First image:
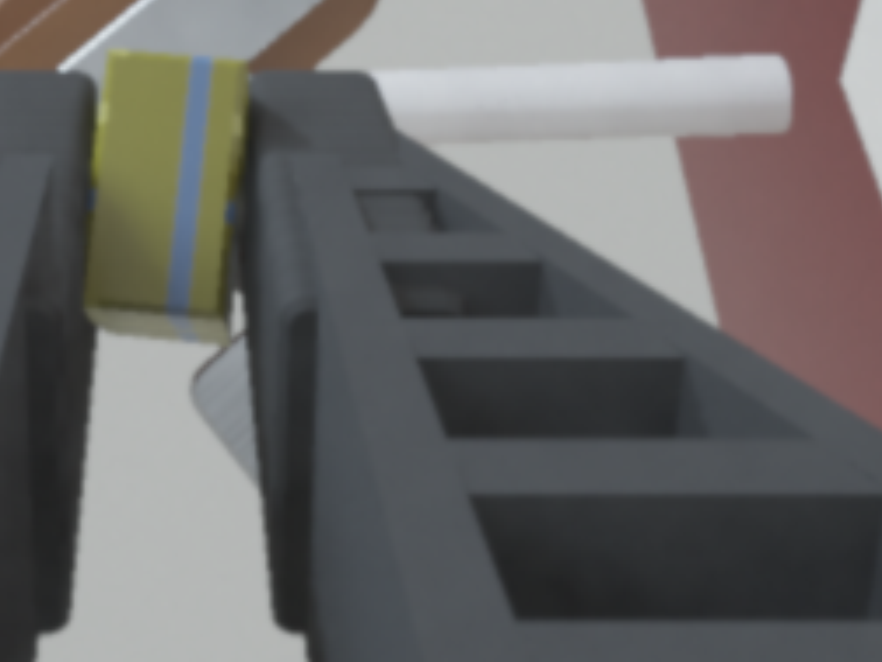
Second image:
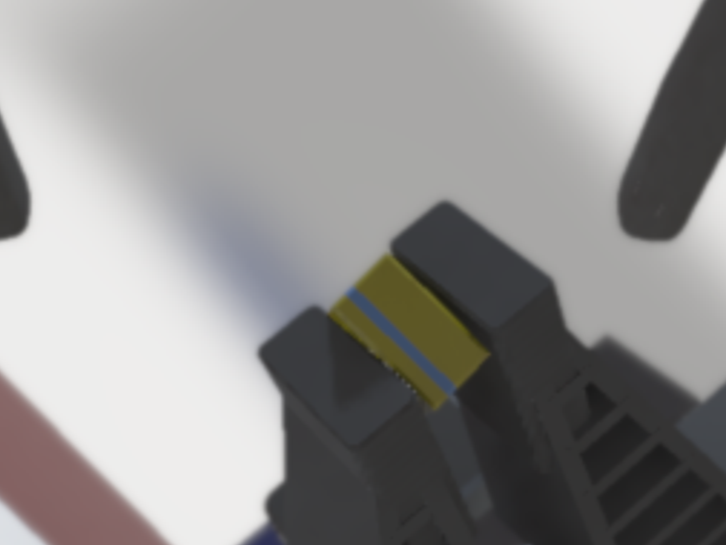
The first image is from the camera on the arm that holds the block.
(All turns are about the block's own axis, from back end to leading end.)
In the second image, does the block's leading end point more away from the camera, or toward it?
Toward

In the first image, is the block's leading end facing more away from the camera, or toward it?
Away

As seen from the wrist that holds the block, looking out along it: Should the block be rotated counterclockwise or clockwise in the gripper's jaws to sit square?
Counterclockwise
